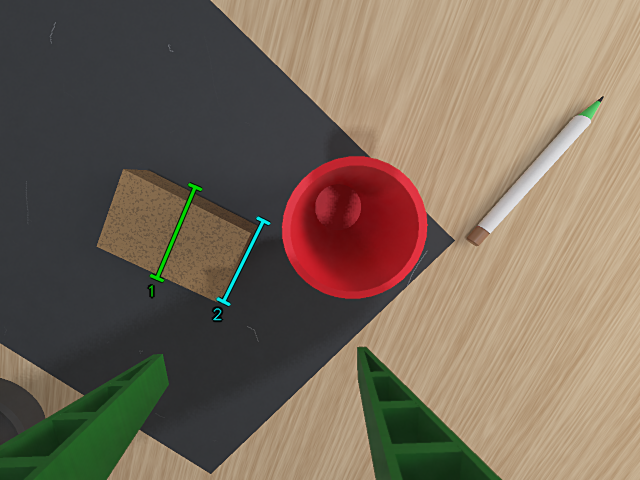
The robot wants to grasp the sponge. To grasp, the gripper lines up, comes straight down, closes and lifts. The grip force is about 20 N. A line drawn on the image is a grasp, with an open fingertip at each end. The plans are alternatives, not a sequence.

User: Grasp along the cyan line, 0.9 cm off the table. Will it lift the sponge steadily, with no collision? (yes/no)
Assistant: yes

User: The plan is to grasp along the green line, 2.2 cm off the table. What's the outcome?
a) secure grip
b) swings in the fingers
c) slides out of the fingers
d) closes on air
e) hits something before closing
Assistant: a
